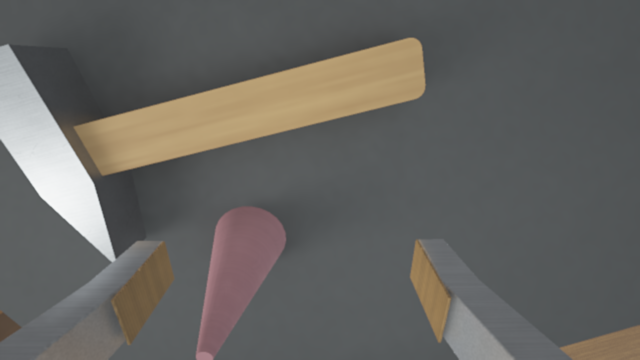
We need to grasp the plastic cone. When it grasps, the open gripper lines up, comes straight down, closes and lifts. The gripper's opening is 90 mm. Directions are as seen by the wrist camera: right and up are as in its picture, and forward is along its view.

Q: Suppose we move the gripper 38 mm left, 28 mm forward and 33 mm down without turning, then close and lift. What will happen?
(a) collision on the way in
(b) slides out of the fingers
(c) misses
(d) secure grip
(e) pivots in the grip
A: d
